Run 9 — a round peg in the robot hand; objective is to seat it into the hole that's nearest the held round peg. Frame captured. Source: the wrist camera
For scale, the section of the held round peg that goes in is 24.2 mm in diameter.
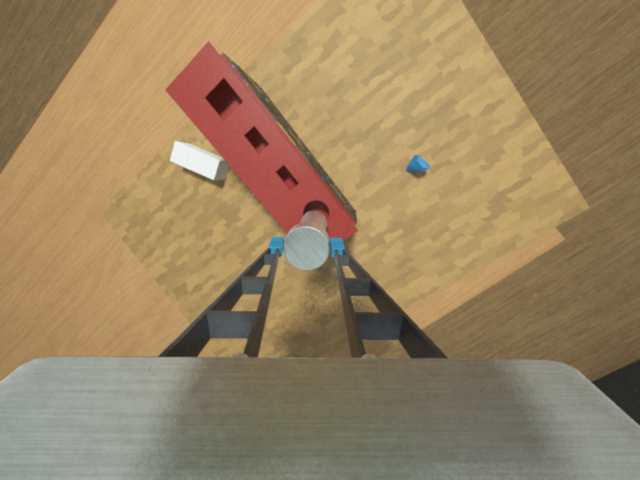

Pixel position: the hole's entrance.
[316, 213]

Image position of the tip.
[314, 223]

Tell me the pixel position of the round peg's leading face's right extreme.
[327, 223]

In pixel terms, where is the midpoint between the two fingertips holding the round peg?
[306, 241]

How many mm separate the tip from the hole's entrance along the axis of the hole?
Unclear from nearly end-on: probably 17 to 44 mm. A side view would help.

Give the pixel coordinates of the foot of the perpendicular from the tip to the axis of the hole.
[314, 218]

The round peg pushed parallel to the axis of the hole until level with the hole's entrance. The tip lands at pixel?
[315, 218]

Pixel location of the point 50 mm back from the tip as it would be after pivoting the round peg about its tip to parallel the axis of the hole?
[308, 239]

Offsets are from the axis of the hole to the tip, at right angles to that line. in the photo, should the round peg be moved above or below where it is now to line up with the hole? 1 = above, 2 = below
1

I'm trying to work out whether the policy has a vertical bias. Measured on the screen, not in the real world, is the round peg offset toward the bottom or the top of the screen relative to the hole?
Bottom
